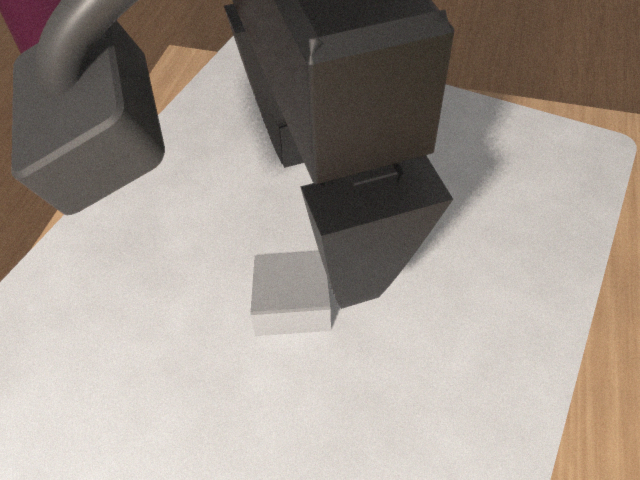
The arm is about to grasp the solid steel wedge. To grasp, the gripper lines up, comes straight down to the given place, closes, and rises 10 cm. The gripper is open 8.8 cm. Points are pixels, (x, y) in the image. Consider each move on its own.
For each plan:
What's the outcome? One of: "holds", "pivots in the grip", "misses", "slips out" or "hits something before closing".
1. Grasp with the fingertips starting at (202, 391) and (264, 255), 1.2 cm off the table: slips out
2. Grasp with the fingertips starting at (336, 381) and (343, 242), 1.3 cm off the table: slips out
